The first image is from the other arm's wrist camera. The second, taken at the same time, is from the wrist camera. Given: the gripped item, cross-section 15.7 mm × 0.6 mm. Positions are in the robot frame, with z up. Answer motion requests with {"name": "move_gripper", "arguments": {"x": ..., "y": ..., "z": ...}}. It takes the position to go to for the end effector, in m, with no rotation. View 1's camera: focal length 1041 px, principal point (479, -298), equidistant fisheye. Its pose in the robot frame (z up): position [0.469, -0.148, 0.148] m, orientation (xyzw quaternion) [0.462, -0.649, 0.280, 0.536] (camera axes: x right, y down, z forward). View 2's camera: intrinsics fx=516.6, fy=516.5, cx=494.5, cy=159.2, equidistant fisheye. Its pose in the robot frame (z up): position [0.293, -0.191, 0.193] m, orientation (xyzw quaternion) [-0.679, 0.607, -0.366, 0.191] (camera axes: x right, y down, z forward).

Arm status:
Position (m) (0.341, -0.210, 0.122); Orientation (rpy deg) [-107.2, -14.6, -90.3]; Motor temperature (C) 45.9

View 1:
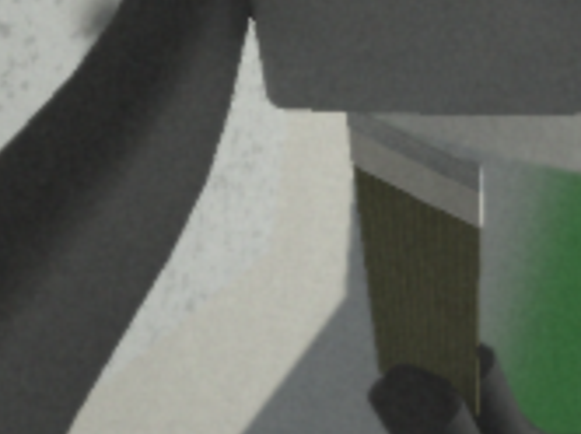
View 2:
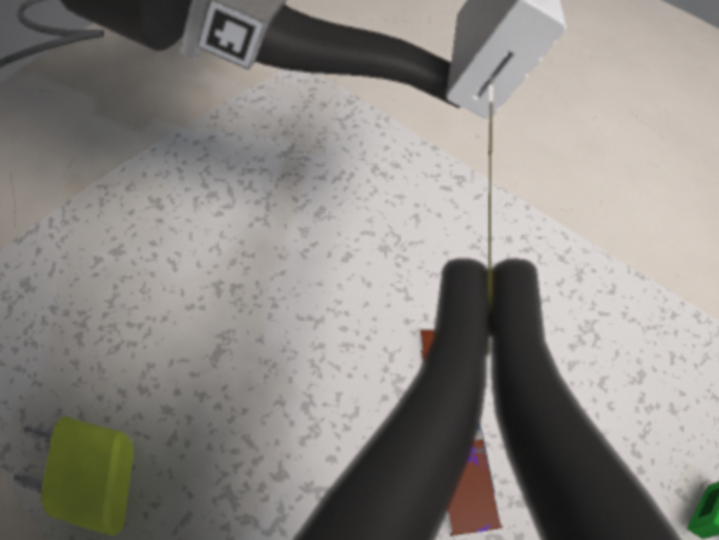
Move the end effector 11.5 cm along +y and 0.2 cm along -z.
{"name": "move_gripper", "arguments": {"x": 0.341, "y": -0.095, "z": 0.120}}
